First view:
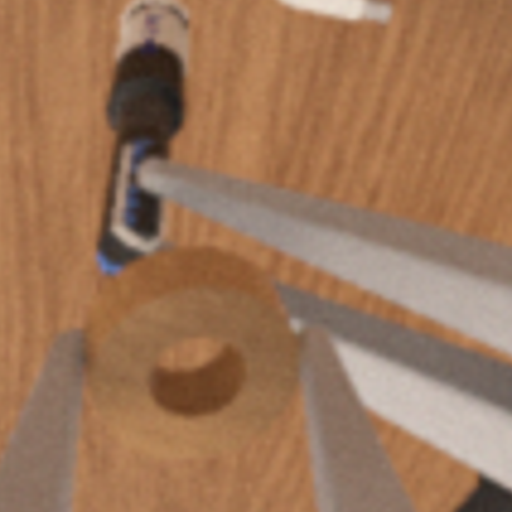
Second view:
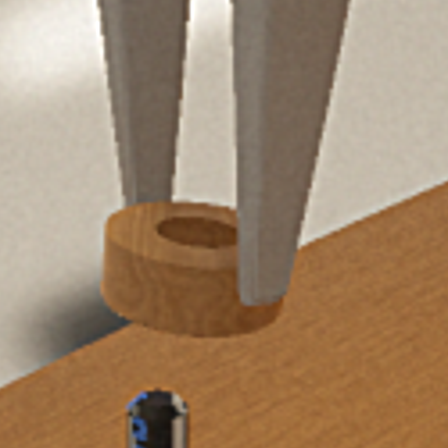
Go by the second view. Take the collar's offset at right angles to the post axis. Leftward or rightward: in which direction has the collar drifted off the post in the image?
Rightward
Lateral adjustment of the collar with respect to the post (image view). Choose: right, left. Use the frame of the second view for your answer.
Left
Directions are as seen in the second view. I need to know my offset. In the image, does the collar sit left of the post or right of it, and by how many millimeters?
Right of it, 5.8 mm
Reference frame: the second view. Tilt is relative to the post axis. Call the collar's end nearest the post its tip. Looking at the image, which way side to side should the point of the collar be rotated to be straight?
Right
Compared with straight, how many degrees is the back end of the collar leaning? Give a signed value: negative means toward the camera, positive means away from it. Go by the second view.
-9°
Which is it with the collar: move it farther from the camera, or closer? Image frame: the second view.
Move it farther from the camera, 7.6 mm.
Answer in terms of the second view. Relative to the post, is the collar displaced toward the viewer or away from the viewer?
Toward the viewer
